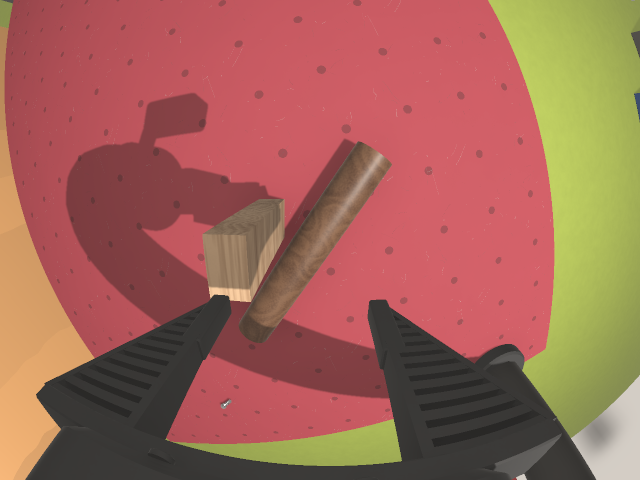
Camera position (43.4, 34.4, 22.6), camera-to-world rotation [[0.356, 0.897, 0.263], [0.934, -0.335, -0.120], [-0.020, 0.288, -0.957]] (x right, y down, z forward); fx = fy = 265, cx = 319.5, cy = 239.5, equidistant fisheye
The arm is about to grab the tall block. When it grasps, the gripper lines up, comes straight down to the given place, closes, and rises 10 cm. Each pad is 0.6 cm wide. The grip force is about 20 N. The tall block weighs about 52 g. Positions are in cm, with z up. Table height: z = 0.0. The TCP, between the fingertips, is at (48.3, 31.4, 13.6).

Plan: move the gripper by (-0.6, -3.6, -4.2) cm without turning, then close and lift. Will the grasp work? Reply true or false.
true

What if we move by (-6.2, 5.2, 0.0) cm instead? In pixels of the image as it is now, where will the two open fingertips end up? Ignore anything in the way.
(288, 101) and (447, 112)

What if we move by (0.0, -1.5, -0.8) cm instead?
(210, 303) and (332, 310)

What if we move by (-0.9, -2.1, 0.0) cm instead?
(183, 298) and (310, 306)

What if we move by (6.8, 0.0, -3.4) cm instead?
(301, 364) and (389, 363)

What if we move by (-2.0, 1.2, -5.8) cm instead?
(265, 219) and (361, 220)

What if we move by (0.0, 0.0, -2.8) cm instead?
(248, 277) and (359, 279)

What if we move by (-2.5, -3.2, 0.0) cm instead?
(150, 274) and (268, 282)

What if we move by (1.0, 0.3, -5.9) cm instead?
(273, 268) and (364, 270)
